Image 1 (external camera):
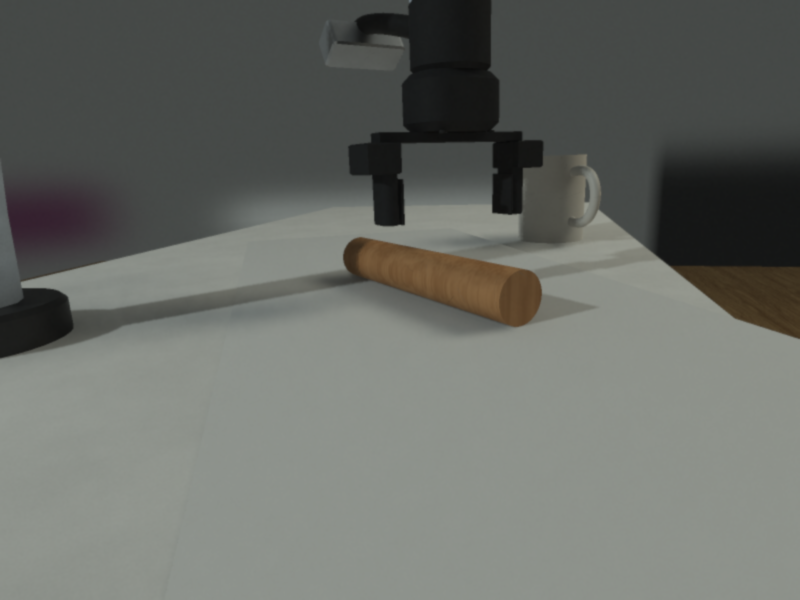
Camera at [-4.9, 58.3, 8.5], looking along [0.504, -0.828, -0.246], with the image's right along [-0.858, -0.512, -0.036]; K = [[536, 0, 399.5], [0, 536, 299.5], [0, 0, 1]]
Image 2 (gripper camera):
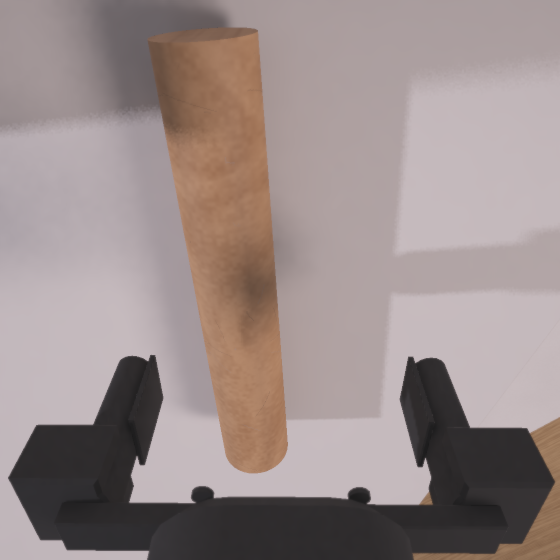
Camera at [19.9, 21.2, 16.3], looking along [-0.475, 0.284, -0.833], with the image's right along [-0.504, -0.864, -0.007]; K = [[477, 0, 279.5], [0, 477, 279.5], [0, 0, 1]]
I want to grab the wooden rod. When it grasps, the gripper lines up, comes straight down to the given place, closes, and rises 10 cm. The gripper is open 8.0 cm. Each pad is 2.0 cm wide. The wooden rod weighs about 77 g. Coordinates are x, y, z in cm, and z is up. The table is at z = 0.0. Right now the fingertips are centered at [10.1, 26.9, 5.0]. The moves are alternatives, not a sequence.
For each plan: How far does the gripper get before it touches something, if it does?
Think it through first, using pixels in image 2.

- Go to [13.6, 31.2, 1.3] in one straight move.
Path of the gripper's tip: [281, 377] to [139, 290]
Height above the table: 5.0 cm to 1.3 cm
After 5.2 cm, a finger hits the wooden rod at [274, 329].
Answer: About 5.2 cm

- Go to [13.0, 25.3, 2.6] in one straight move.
Path of the gripper's tip: [281, 377] to [279, 252]
Height above the table: 5.0 cm to 2.6 cm
Nothing is in the way.
Answer: All the way

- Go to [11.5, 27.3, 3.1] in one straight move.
Path of the gripper's tip: [281, 377] to [251, 315]
Height above the table: 5.0 cm to 3.1 cm
Nothing is in the way.
Answer: All the way
